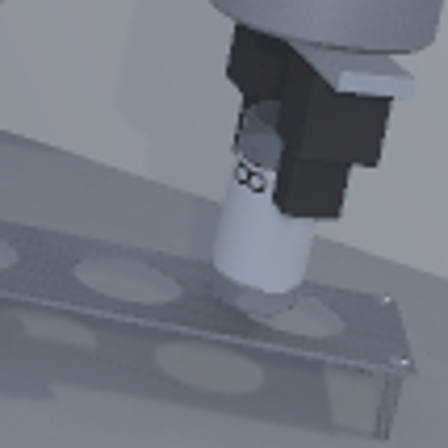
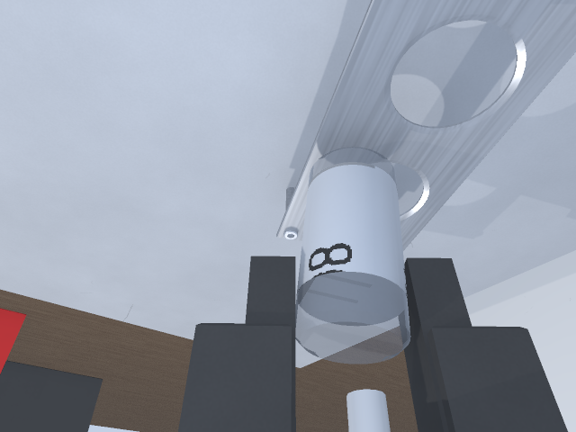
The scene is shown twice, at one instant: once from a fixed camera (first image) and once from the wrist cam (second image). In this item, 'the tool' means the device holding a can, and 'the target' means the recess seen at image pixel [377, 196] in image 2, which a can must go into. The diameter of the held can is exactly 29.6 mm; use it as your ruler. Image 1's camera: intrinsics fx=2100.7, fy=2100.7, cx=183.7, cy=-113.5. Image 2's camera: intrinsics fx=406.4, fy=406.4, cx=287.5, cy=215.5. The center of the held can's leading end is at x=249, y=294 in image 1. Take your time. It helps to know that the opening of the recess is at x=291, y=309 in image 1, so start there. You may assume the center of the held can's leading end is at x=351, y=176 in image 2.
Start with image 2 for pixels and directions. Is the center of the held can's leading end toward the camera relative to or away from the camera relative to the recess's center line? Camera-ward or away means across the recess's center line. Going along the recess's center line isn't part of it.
Toward
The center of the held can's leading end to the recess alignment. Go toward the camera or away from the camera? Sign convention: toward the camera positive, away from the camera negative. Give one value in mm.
-24
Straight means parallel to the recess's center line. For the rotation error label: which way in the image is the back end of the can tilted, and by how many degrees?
Left, 5°
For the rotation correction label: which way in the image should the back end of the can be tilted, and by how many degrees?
Right, 5°
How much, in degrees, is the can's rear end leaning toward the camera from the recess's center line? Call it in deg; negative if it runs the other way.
3
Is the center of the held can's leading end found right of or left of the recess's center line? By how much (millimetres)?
Left, 8 mm
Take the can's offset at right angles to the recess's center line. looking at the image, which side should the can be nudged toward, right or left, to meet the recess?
right
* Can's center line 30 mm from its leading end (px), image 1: x=270, y=209
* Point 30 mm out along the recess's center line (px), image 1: x=312, y=223
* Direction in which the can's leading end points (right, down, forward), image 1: [-0.21, 0.94, 0.28]
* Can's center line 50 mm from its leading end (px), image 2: x=350, y=304
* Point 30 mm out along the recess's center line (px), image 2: x=388, y=259
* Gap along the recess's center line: 9 mm
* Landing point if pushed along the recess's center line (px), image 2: x=349, y=158
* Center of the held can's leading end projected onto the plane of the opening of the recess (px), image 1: x=243, y=321
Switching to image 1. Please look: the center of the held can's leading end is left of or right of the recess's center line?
Left
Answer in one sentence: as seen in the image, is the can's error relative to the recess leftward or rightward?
Its error is leftward.
